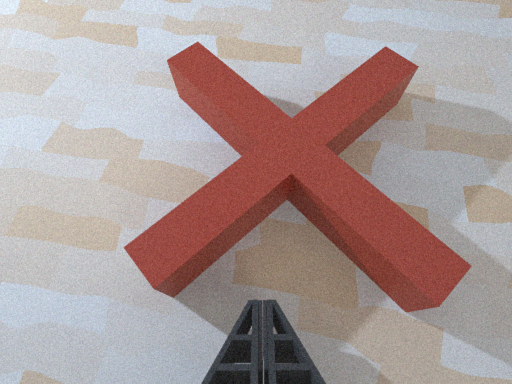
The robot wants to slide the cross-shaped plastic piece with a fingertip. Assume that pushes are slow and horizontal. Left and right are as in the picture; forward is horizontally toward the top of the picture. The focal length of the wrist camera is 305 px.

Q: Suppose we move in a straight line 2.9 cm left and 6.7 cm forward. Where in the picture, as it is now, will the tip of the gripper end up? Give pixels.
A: [203, 167]

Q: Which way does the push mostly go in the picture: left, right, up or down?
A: up

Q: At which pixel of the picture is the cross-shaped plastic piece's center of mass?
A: [289, 160]

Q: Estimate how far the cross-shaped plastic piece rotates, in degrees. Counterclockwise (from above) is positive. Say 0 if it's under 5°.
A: -26
